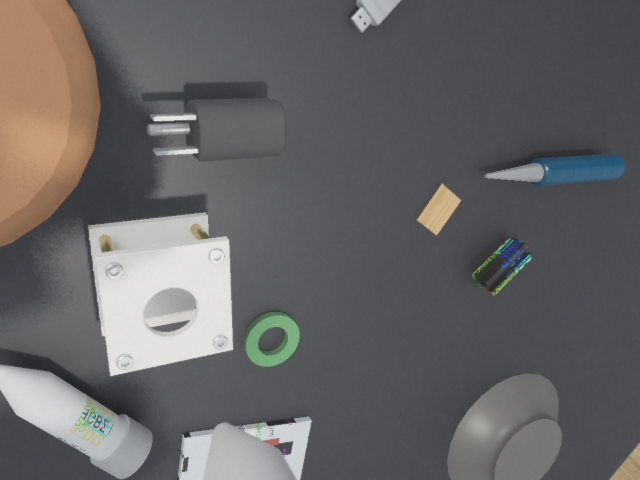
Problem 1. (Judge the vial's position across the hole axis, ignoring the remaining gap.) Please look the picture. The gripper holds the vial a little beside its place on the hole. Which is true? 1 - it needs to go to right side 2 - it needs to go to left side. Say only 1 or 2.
1
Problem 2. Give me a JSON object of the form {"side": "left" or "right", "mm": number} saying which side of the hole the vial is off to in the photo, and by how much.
{"side": "left", "mm": 1}
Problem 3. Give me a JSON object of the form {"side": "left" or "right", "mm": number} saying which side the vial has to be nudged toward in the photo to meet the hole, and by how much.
{"side": "right", "mm": 1}
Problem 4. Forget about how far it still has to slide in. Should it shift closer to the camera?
No
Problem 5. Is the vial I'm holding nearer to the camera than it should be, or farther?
It's nearer than it should be.
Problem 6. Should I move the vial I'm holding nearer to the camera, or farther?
I should move it farther.
